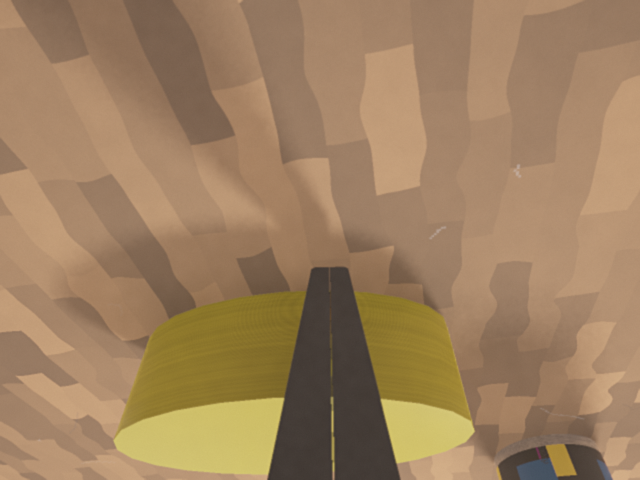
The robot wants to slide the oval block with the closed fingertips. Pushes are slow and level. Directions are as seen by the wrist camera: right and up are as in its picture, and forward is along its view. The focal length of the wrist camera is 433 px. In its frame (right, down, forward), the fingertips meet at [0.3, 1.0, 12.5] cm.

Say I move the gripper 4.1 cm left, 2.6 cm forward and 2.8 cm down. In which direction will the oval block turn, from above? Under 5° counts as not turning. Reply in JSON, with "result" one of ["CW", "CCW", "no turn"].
{"result": "CCW"}

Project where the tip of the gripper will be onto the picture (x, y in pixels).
[211, 348]

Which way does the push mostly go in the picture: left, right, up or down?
left

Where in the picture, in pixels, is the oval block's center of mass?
[292, 385]

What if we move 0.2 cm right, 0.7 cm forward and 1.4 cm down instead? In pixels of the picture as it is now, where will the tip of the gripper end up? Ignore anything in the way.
[334, 317]
